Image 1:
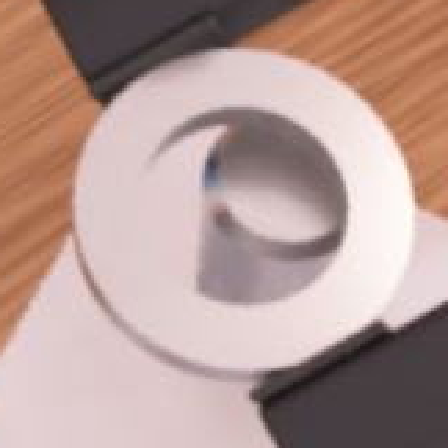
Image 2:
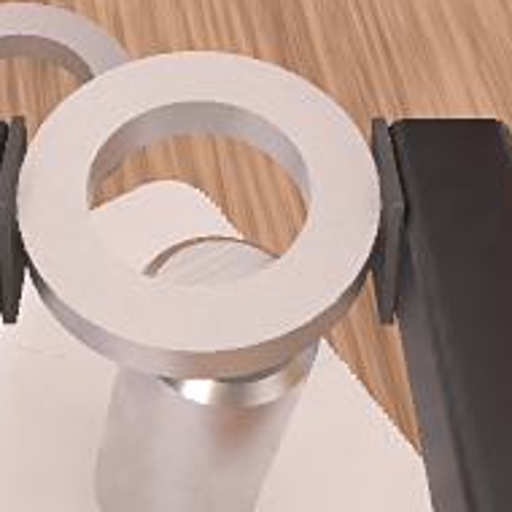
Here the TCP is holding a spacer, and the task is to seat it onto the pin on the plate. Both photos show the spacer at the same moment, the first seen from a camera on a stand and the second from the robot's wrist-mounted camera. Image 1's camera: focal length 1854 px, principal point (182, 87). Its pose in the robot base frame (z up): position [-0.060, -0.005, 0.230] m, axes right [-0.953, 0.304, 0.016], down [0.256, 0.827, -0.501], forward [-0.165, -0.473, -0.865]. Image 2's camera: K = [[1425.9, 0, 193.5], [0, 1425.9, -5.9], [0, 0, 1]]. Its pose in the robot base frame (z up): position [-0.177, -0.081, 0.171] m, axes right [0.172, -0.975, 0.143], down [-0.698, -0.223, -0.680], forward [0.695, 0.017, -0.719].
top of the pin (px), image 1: (289, 176)
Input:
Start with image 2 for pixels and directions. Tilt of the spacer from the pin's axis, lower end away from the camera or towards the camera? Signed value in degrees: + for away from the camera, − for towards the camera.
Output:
+2
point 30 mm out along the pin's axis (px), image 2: (287, 117)
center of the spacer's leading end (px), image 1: (238, 220)
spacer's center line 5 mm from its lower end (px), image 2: (198, 190)
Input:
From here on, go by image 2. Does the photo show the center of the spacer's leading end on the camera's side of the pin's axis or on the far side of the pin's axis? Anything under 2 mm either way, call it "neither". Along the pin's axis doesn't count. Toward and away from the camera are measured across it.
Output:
far side
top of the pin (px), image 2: (228, 309)
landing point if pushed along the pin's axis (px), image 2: (194, 235)
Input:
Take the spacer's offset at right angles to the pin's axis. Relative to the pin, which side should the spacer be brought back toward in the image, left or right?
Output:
Right
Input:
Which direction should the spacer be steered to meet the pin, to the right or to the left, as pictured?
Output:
It should be steered to the right.
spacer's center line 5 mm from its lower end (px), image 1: (244, 205)
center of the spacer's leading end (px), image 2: (198, 220)
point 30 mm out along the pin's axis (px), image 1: (310, 30)
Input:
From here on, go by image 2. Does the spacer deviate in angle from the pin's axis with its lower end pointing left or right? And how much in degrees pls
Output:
right, 8 degrees
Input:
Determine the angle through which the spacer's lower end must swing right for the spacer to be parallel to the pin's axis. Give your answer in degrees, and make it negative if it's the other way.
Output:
-8
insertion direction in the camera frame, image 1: [-0.02, 0.50, 0.87]
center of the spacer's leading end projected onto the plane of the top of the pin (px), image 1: (237, 231)
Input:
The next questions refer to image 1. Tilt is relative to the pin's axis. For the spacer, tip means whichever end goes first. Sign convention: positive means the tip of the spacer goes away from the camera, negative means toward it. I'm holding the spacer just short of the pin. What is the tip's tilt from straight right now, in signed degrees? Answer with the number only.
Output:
7
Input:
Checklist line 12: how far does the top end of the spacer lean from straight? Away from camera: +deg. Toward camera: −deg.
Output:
-7°
